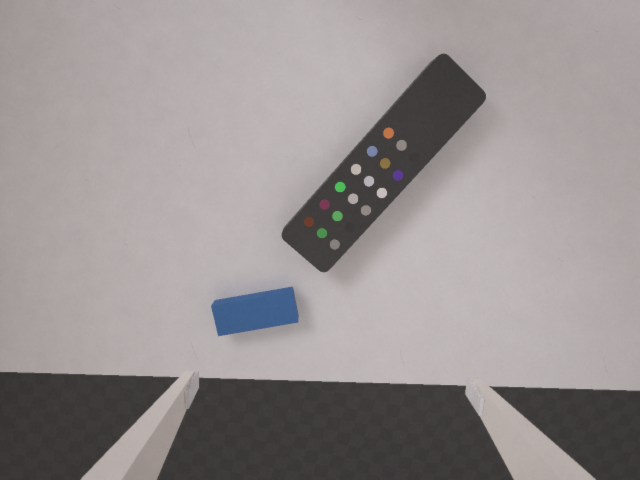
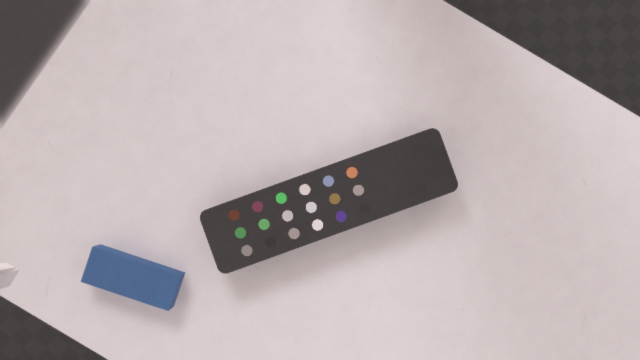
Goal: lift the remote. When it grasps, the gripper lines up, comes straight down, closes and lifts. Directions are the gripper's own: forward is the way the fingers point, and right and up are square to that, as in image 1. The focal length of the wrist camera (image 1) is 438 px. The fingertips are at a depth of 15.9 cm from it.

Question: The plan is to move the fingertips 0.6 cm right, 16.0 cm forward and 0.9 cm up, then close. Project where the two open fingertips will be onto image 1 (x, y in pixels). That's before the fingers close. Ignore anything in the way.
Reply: (265, 255) and (400, 259)

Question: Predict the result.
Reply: It slips out as the fingers close.

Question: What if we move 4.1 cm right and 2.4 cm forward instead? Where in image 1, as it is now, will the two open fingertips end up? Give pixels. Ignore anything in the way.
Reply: (312, 352) and (542, 358)
